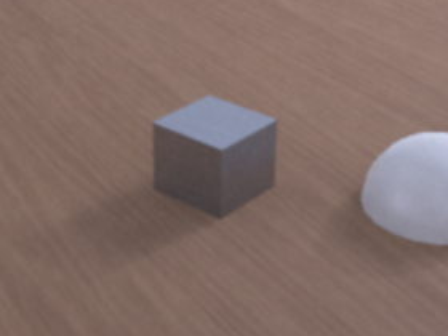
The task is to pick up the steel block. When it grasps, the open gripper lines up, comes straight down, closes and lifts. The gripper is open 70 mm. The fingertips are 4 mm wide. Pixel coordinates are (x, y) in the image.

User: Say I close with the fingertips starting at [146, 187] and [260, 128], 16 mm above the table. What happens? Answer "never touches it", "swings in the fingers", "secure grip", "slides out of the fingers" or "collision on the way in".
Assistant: secure grip
